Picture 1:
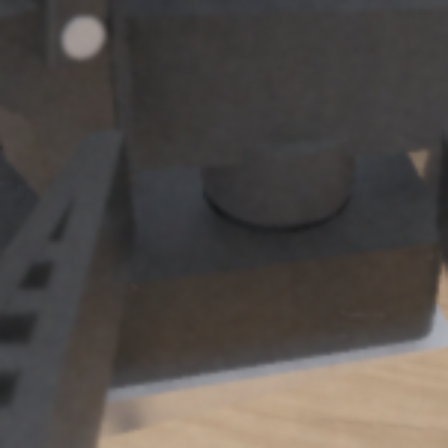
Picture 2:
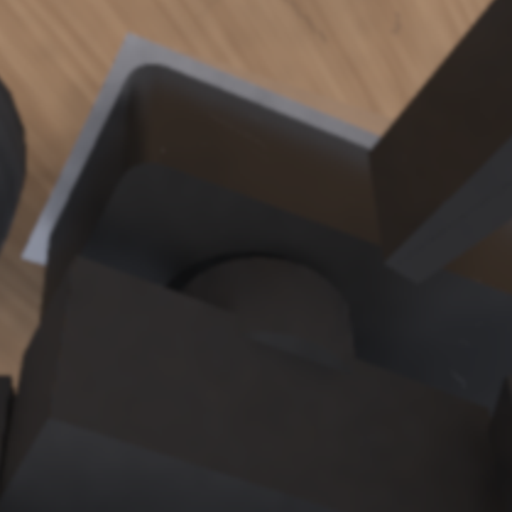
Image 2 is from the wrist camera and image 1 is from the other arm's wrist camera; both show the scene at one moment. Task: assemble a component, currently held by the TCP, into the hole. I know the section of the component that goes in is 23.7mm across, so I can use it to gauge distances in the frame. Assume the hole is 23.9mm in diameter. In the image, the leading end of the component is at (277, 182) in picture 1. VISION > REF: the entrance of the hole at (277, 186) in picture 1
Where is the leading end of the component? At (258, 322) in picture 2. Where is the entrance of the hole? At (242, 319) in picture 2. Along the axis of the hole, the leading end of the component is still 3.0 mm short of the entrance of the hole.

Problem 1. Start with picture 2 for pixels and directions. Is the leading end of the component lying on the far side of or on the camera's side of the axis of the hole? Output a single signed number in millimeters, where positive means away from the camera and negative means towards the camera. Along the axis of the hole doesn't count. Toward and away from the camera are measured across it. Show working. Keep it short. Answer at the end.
Picture 2: leading end at (258, 322), hole at (242, 319)
Picture 1: leading end at (277, 182), hole at (277, 186)
Let g be the gap along the axis, d the offset away from picture 2's camera, and s the offset to the right in picture 2
s ≈ 2.1 mm
In picture 2 it looks 0.6 mm out along the axis: 0.71 g + 0.7 d - 0.01 s = 0.6
In picture 1 it looks -0.1 mm across the axis (right is positive): -0.68 d - 0.73 s = -0.1
Solving: g = 3.0 mm, d = -2.1 mm
Answer: -2.1
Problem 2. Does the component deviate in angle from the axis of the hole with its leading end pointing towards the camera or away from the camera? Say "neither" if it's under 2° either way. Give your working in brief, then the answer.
If it were straight, the component would be seen about 46° from end-on
It's seen about 45° from end-on
Its rear end leans 46 - 45 = 1° towards the camera, so its leading end points away from the camera
Answer: neither
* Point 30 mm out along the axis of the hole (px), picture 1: (279, 18)
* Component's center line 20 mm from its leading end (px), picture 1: (284, 69)
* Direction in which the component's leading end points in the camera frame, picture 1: [-0.11, 0.80, 0.59]
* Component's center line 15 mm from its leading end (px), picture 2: (258, 410)
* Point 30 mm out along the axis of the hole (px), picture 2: (254, 504)
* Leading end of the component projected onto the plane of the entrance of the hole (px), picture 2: (257, 306)
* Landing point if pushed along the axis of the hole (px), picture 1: (276, 197)
